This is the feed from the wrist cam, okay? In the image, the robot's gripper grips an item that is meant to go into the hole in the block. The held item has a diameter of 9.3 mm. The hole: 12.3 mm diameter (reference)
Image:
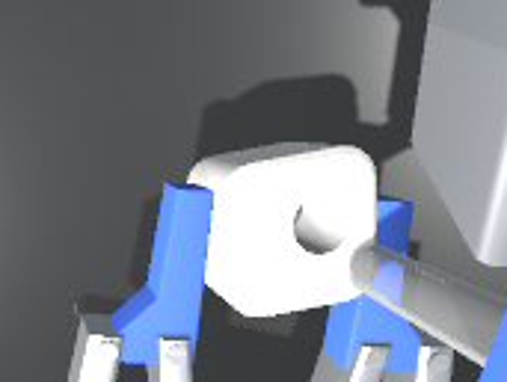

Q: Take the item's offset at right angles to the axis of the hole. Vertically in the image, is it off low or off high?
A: Low
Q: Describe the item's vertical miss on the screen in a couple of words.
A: Too far down
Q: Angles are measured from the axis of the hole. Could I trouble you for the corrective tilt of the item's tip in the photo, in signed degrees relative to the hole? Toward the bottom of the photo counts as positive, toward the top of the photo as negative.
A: +1.6°
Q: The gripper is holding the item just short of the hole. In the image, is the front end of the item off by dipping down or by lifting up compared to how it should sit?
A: up
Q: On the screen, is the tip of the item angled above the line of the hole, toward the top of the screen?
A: Yes
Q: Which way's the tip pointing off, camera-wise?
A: Away from the camera.
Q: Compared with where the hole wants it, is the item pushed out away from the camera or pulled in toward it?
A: Pushed out
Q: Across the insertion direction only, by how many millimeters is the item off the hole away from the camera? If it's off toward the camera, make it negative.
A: +12.0 mm
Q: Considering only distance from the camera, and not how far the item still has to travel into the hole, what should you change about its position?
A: Move it closer to the camera
